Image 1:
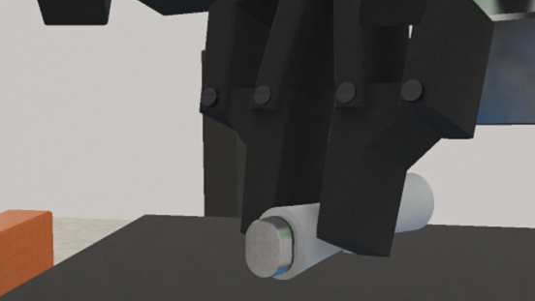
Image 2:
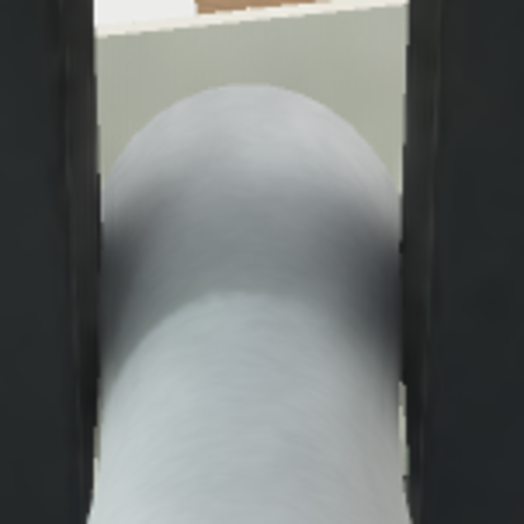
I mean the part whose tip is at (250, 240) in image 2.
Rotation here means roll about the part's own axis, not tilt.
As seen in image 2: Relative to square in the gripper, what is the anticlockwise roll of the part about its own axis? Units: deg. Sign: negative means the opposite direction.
4

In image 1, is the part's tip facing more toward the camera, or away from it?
Toward
